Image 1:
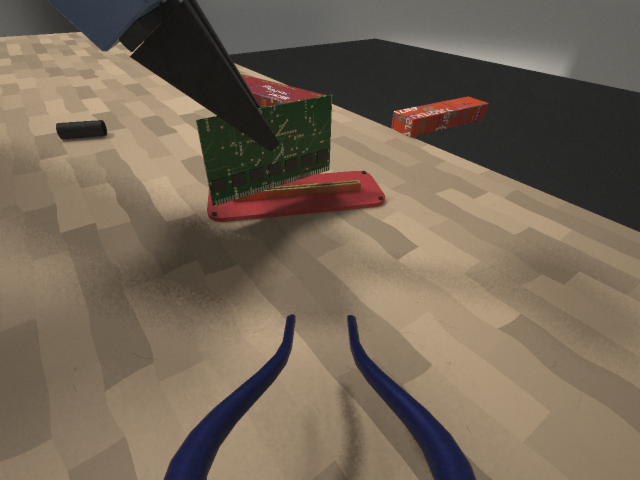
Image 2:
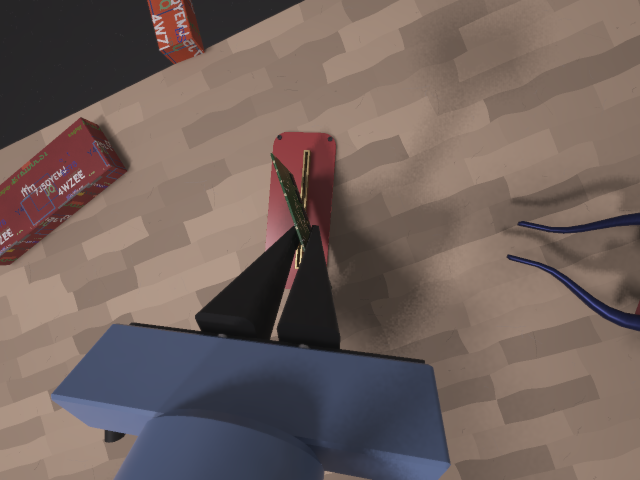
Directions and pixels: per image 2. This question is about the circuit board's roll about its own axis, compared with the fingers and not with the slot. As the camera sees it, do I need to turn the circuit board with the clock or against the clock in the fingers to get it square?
with
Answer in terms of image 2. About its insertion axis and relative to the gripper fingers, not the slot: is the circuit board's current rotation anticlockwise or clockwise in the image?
anticlockwise
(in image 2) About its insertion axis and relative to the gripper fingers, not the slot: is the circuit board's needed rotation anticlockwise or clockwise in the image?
clockwise
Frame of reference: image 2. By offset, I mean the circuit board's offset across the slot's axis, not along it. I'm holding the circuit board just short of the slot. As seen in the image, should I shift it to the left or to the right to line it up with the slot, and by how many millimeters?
To the left, 9.6 mm
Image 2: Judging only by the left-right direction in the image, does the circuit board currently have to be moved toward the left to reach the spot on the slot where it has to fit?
Yes
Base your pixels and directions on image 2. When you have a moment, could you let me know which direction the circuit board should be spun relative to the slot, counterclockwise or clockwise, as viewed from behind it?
Clockwise
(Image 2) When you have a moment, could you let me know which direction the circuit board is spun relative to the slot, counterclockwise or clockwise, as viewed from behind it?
Counterclockwise
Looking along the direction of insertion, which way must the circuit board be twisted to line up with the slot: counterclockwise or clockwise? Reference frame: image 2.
clockwise
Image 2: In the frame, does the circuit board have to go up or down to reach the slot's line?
It has to go up in the frame.
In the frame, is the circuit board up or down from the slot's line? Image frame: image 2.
It's down from the line in the frame.
